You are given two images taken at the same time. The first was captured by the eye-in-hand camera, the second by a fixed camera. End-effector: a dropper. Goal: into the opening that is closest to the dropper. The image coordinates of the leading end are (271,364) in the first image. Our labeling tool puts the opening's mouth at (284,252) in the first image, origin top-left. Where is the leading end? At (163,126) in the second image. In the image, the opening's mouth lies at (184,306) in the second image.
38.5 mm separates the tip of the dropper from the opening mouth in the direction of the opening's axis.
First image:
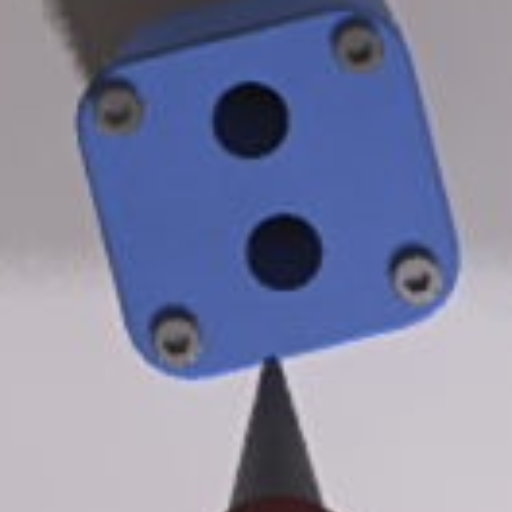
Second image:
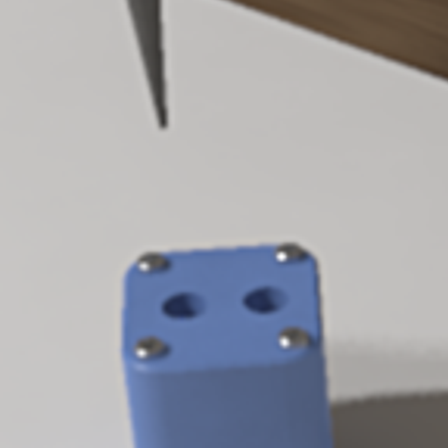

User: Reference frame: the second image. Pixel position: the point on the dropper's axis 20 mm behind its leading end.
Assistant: (148,29)

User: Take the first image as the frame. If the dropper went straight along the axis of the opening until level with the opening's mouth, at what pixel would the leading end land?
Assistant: (279,254)

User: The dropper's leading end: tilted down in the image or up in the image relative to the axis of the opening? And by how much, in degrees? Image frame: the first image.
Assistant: up, 1 degree

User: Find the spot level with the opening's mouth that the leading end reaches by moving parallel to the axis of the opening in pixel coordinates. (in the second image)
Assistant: (184,304)

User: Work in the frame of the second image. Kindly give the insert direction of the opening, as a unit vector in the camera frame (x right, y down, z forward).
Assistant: [0.04, 0.79, 0.61]

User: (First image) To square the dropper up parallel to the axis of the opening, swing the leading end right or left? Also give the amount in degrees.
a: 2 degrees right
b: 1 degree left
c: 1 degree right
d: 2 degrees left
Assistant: a

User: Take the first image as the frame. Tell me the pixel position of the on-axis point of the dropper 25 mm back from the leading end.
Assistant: (275,482)

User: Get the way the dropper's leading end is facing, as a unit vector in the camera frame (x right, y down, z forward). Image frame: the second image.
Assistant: [0.07, 0.77, 0.63]

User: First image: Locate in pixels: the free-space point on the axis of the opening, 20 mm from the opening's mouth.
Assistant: (281,302)

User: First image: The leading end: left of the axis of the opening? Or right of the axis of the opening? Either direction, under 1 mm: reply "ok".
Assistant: ok

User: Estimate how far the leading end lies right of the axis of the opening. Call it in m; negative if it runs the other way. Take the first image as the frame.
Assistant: -0.0006

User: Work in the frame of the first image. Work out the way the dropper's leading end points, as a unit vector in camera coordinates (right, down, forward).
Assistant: [-0.04, -0.03, 1.00]

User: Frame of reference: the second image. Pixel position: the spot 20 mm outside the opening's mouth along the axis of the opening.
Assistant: (174,216)

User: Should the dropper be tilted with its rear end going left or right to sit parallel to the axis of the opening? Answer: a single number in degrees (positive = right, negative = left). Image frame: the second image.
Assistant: 2
